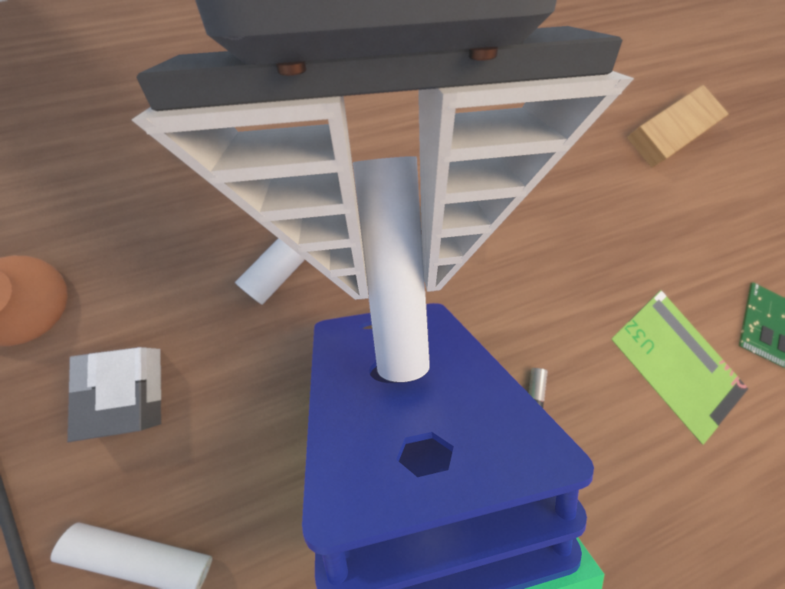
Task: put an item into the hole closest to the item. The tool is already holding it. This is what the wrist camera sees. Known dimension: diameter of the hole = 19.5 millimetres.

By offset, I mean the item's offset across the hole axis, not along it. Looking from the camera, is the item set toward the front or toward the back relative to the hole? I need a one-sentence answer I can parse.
It is set toward the front.

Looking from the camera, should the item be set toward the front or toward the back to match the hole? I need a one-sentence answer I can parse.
It should be set toward the back.

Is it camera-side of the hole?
Yes.

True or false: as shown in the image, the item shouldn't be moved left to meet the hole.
False

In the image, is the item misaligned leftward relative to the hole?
No

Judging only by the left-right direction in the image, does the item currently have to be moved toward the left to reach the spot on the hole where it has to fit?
Yes
